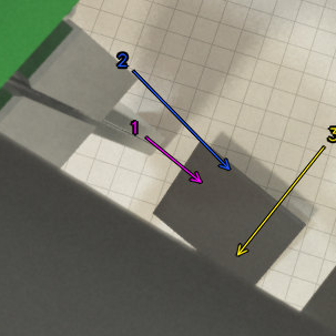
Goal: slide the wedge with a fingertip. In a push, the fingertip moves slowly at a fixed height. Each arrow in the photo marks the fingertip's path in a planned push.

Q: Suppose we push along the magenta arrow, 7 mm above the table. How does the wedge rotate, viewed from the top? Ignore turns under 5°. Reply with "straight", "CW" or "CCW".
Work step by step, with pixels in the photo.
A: The push goes from [146, 137] to [200, 181].
In the photo, it goes mostly right.
The center of mass is at [234, 209].
The push's line passes through the center of mass.
Pushing right, through the center of mass, slides it with almost no turn.
Answer: straight
